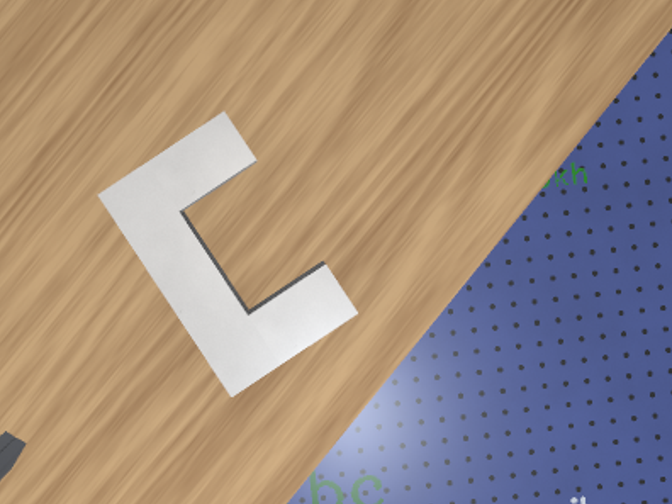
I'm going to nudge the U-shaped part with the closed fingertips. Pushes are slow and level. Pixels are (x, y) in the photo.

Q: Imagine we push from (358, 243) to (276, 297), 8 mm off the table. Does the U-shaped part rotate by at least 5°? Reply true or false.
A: true
